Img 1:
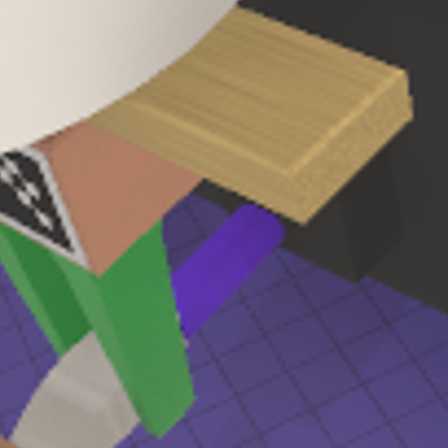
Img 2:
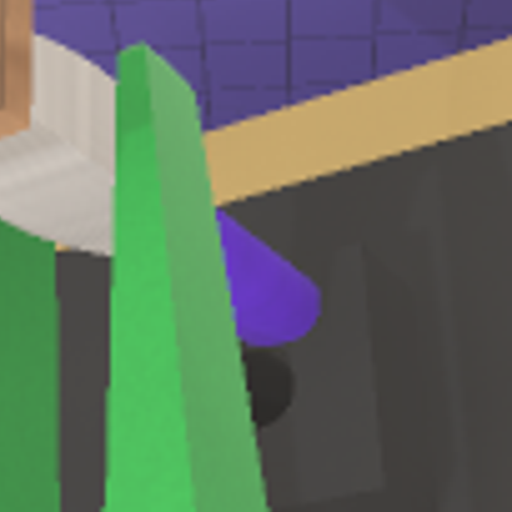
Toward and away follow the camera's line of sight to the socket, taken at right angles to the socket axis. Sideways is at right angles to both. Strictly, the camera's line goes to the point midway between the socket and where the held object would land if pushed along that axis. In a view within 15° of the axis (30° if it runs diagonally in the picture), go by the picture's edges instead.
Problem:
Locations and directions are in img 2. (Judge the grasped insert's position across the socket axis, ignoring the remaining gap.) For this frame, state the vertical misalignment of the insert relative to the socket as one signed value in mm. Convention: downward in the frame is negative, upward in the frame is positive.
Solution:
+6.9 mm
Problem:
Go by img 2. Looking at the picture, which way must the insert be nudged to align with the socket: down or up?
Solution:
Down
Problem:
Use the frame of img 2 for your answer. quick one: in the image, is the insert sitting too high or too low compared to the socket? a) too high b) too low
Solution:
a
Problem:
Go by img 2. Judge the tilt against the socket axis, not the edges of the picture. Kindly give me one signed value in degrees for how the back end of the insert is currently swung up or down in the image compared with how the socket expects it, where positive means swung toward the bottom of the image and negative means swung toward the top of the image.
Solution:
+1.9°
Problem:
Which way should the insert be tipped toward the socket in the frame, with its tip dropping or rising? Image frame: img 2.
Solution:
dropping
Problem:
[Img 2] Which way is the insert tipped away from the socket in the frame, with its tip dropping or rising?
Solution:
rising
